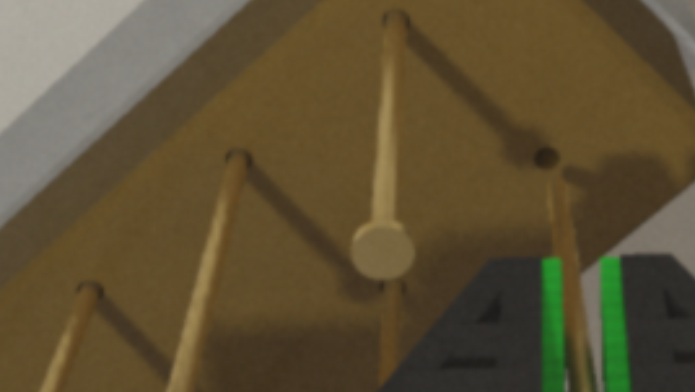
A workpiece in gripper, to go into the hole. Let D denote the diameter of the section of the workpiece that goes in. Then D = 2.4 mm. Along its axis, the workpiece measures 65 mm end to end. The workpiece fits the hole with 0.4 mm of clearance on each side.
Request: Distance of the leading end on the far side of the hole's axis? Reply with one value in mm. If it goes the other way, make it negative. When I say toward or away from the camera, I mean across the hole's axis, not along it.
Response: +0.4
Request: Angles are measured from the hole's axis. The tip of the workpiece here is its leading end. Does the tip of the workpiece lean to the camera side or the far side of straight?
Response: It leans to the far side, by 14°.
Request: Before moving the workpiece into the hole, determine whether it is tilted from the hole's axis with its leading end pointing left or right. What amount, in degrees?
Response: 1° right
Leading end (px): (555, 176)
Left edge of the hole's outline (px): (533, 160)
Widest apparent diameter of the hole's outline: 27 px
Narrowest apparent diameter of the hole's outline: 23 px
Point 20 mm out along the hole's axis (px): (562, 264)
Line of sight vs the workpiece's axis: 19°
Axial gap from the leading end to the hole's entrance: 3.4 mm
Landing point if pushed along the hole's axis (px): (553, 160)
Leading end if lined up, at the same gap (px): (549, 174)
